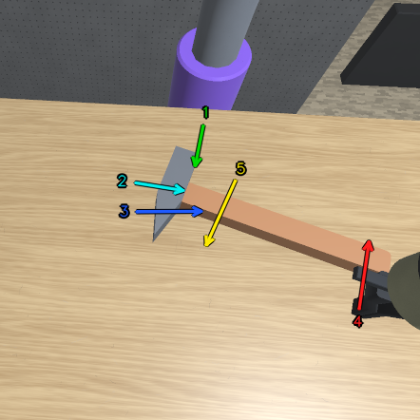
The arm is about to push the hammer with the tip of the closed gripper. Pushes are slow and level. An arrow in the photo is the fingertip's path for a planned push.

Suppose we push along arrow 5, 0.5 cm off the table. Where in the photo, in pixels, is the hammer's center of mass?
(185, 192)

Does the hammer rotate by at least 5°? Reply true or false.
true
